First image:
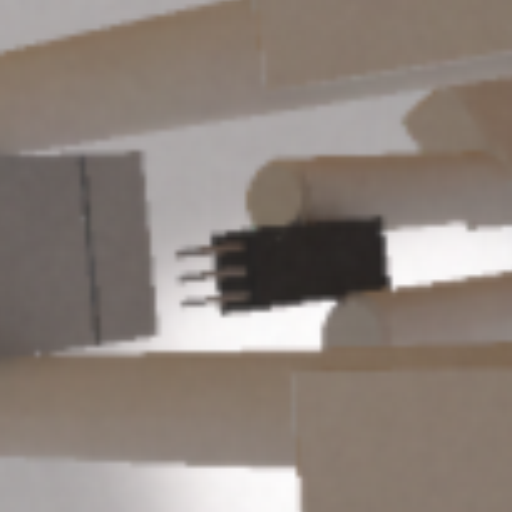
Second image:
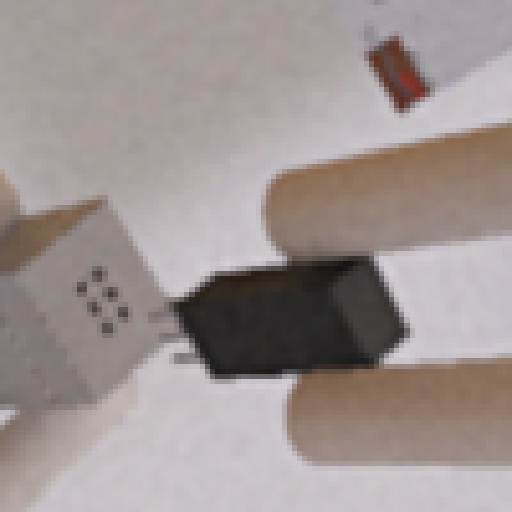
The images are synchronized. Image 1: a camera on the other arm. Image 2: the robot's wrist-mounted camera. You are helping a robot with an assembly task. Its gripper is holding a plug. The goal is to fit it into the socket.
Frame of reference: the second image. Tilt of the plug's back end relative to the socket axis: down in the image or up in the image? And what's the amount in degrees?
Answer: 0°
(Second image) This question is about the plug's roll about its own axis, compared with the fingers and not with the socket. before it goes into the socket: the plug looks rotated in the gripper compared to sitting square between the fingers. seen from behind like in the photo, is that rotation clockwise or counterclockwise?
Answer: counterclockwise
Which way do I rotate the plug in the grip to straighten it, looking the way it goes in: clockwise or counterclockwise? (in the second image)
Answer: clockwise
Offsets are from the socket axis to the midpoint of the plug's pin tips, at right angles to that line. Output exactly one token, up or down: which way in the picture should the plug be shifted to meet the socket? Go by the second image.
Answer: up
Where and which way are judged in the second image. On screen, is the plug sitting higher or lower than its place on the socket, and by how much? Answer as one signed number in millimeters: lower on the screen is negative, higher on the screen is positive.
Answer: -4 mm
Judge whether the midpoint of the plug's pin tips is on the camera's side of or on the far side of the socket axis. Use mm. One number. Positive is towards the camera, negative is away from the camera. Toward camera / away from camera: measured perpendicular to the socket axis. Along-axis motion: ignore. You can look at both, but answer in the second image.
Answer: -1
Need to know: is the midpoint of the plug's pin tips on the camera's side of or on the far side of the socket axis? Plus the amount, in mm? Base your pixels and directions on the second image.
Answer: 1 mm to the far side
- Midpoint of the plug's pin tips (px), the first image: (190, 277)
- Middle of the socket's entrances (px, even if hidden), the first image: (99, 248)
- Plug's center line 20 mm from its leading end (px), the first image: (312, 263)
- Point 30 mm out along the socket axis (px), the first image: (294, 230)
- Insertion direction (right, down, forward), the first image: [-0.80, 0.08, -0.59]
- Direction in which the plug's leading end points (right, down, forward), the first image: [-0.80, 0.08, -0.59]
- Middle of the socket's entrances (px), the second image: (103, 300)
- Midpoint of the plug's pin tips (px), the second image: (170, 331)
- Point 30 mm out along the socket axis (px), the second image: (278, 275)
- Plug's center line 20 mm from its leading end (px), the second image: (295, 318)
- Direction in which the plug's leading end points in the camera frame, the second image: [-0.63, 0.07, 0.77]
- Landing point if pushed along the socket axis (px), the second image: (112, 337)
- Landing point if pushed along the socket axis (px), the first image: (113, 286)
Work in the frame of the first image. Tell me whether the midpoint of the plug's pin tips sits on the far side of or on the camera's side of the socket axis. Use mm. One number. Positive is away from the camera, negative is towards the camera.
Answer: -1
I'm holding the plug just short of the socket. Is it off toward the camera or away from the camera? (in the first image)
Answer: It's off toward the camera.
